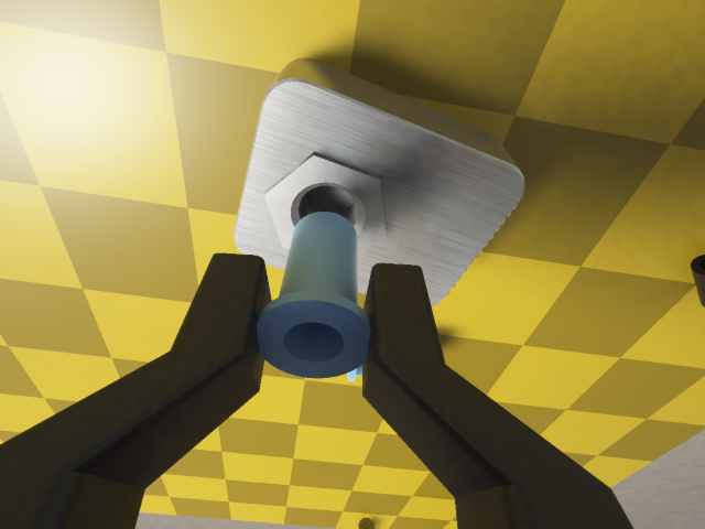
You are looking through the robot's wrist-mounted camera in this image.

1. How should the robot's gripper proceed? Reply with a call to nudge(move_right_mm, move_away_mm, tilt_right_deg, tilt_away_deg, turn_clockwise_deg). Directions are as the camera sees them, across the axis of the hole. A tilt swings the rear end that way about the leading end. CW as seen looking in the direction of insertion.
nudge(-0.1, 0.0, -1, 2, 0)
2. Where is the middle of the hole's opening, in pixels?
(327, 216)
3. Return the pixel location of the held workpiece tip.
(325, 239)
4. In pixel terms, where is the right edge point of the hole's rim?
(357, 220)
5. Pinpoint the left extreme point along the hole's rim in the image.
(297, 211)
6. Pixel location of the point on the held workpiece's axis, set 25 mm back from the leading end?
(315, 327)
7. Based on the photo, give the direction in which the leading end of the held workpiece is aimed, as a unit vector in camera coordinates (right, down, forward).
[0.01, -0.63, 0.78]
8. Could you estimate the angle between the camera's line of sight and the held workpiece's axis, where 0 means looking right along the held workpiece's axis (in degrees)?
35.1 degrees
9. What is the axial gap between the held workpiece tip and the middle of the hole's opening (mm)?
8.9 mm
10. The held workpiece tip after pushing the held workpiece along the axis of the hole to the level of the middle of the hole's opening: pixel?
(328, 216)
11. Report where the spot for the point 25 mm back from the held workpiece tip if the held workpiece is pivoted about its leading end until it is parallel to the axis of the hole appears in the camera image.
(313, 329)
